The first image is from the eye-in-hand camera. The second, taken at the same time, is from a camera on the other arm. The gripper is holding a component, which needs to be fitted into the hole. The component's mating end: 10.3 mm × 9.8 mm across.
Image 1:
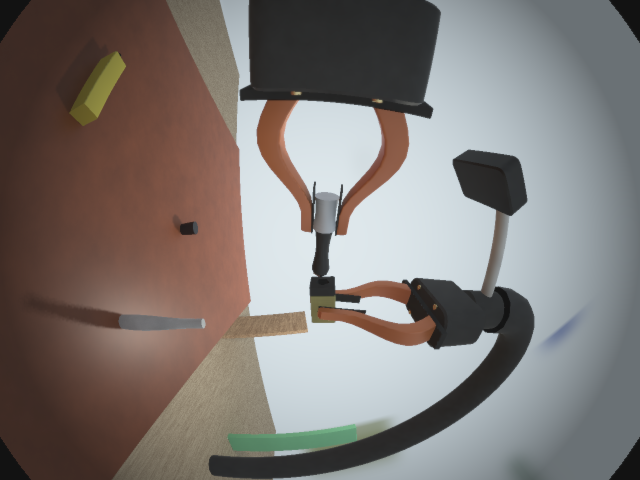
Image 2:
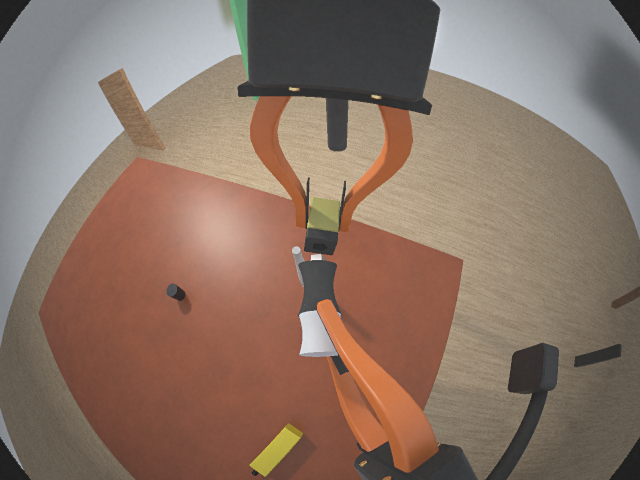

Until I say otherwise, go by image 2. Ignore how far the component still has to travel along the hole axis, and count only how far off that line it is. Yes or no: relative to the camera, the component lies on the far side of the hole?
Yes
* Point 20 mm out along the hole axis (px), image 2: (316, 276)
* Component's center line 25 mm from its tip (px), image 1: (322, 243)
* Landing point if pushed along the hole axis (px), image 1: (320, 281)
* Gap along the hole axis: 7.0 mm
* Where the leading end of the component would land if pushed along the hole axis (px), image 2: (318, 248)
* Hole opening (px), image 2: (319, 247)
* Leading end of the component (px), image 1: (320, 273)
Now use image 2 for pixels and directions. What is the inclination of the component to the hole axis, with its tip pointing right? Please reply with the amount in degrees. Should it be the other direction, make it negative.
-8
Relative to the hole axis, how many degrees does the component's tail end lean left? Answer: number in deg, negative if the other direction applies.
-8
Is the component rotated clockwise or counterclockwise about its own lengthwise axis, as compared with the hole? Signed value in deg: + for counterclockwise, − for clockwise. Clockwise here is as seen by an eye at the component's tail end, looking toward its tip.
0
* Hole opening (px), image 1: (322, 281)
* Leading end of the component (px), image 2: (317, 257)
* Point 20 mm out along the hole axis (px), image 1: (321, 257)
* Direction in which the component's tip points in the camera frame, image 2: [-0.04, -0.80, 0.60]
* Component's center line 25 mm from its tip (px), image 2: (319, 294)
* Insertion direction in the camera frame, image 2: [0.10, -0.85, 0.51]
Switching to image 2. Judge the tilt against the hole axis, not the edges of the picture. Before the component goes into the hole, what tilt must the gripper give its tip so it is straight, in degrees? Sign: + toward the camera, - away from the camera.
+7°
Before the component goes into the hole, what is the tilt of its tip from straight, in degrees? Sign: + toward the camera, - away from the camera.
-7°
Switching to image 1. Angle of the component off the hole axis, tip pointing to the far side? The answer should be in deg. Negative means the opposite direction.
+8
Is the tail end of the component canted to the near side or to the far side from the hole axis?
Near side
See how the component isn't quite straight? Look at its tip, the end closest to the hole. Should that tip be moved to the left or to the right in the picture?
Right
